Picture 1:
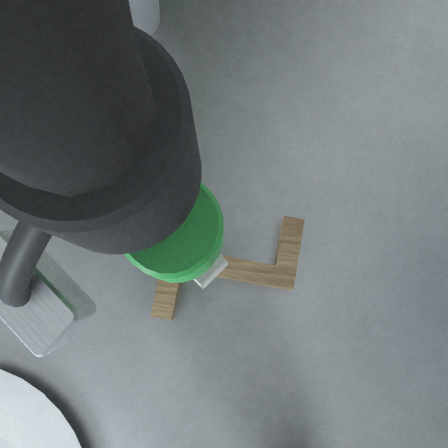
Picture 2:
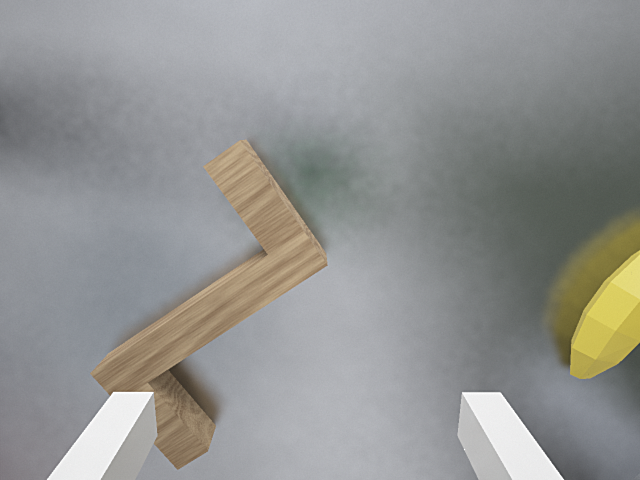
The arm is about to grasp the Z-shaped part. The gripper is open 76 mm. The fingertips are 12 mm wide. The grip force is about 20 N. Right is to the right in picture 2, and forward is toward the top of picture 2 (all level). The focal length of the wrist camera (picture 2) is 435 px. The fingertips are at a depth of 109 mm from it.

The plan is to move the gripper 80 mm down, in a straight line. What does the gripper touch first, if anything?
Nothing
